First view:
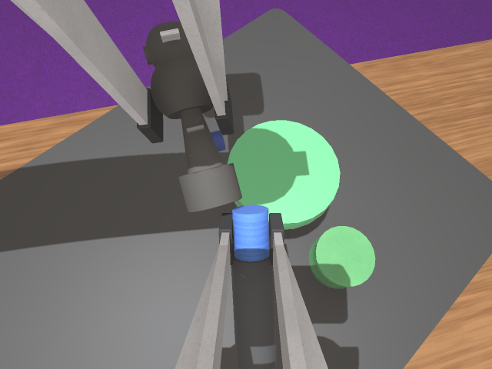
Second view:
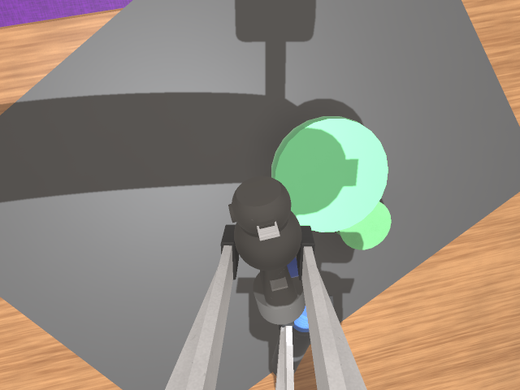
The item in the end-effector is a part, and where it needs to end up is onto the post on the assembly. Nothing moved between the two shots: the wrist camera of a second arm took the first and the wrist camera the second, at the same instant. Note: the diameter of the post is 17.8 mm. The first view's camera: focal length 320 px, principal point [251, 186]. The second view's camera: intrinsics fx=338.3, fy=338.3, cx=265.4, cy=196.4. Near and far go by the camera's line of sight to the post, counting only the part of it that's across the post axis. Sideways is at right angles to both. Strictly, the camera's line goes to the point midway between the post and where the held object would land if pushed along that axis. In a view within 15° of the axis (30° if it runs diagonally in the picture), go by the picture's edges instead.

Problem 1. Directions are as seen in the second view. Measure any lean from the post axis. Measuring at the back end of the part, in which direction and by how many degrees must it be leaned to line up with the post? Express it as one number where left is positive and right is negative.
-14°

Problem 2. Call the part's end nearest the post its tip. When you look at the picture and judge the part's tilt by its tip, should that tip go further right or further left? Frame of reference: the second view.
The tip should go further left.

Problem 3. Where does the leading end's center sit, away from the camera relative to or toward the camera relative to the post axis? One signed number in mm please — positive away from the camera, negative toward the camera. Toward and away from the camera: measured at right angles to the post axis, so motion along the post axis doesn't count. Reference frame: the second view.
-7.8

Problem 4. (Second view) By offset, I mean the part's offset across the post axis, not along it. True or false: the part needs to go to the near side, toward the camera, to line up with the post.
False

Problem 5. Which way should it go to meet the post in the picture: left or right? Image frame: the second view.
Right

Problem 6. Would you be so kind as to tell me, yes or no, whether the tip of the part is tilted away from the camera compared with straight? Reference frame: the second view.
No

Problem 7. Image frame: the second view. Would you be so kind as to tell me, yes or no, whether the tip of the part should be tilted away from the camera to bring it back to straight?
Yes

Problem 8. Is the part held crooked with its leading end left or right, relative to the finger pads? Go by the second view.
right
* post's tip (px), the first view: [250, 209]
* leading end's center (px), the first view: [215, 204]
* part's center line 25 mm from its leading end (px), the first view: [202, 154]
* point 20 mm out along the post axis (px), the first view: [248, 169]
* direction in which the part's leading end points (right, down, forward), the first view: [0.25, 0.97, 0.06]
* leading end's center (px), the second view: [281, 302]
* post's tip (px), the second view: [309, 302]
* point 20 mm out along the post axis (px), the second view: [316, 286]
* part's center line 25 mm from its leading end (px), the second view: [276, 276]
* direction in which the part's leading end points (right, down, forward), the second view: [0.14, 0.73, 0.66]
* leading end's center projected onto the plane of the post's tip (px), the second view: [281, 304]
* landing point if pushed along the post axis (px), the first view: [215, 211]

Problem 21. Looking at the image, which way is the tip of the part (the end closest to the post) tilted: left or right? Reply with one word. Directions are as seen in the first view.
right
